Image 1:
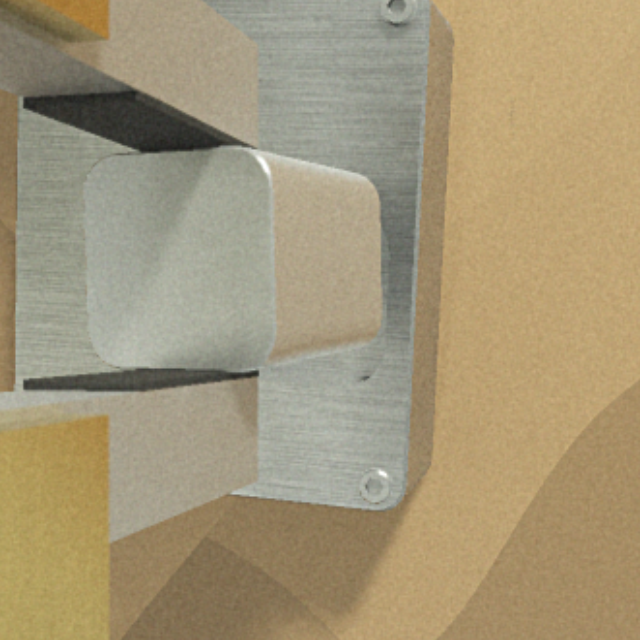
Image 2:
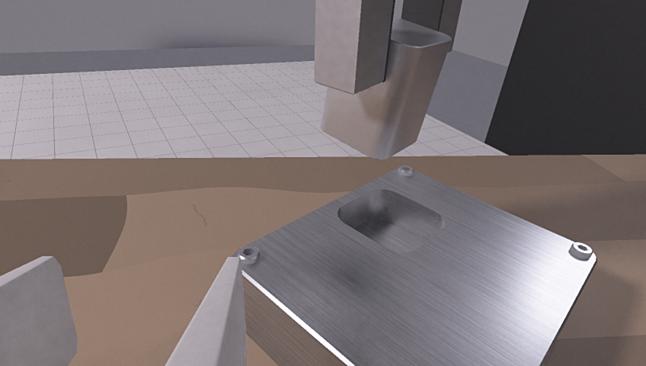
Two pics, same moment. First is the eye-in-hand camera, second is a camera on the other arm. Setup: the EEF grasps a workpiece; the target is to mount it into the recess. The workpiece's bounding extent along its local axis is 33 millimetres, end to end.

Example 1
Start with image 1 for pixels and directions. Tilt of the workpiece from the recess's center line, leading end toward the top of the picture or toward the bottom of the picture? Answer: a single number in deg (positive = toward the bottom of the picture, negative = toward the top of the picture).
+1

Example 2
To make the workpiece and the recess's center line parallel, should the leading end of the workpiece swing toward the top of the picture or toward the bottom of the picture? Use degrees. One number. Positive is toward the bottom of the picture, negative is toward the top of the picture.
-1

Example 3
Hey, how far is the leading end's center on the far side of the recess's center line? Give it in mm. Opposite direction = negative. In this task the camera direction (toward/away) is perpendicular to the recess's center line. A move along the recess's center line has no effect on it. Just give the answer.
-11.2

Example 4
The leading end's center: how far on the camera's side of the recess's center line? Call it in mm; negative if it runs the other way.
+11.2

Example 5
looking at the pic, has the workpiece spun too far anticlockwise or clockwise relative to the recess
anticlockwise

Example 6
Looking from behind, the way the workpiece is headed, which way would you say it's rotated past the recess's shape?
Counterclockwise.

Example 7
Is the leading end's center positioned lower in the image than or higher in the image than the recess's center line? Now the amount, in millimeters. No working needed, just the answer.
higher, 5.6 mm

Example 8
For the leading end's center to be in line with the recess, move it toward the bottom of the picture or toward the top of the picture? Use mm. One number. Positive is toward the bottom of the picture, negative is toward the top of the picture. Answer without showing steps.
+5.6

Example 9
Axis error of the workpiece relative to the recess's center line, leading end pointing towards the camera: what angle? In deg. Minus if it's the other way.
+7
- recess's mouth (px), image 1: x=302, y=295
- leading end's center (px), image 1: x=301, y=262
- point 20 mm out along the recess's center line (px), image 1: x=262, y=301
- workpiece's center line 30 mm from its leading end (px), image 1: x=191, y=261
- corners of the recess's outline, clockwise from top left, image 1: x=223, y=203, x=391, y=211, x=383, y=390, x=218, y=376
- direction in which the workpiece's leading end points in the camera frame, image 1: [0.33, -0.06, 0.94]
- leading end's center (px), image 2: x=369, y=133
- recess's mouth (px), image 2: x=391, y=217
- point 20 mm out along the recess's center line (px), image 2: x=401, y=168
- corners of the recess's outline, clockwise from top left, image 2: x=328, y=213, x=381, y=184, x=452, y=220, x=404, y=259
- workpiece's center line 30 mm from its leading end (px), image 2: x=393, y=40
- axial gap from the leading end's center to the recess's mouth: 30.9 mm
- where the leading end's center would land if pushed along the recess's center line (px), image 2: x=356, y=211
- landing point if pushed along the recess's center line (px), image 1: x=357, y=260

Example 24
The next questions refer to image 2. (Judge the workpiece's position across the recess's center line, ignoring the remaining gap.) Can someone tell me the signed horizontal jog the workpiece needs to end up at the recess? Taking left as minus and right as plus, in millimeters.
+12.5 mm
